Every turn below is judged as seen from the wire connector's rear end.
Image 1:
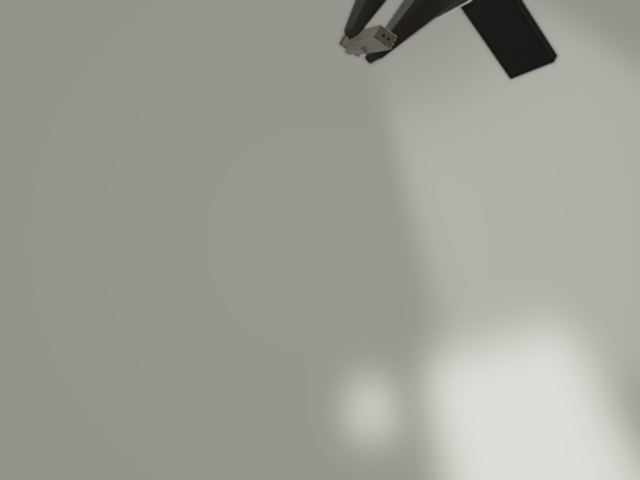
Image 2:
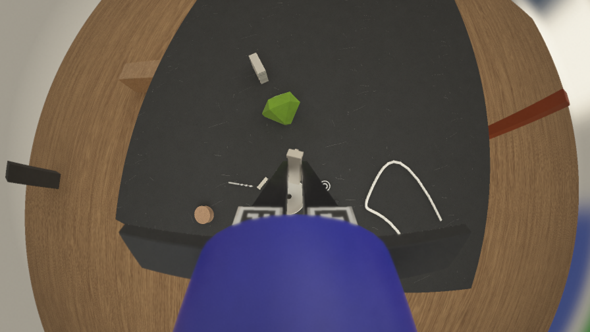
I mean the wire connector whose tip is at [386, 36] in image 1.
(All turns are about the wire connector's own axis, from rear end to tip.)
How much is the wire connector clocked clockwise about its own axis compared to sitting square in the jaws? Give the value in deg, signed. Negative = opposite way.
16.5
